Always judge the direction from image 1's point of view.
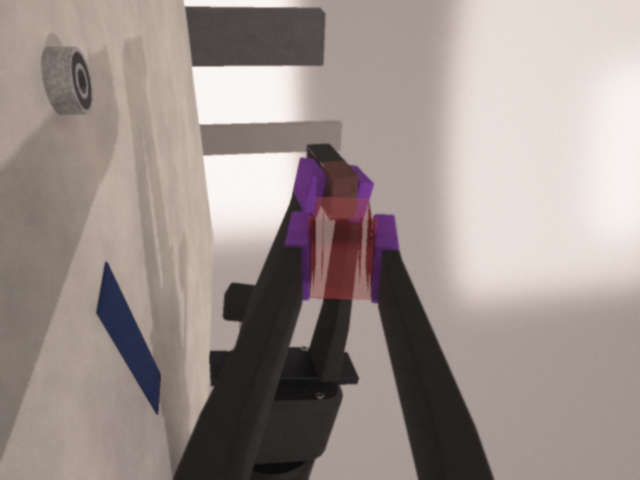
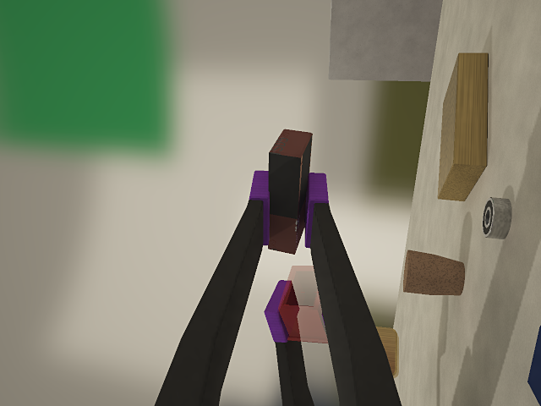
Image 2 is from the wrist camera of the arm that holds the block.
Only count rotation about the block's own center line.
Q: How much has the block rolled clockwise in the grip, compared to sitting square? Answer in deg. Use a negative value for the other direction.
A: -13

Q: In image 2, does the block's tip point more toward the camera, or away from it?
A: Away
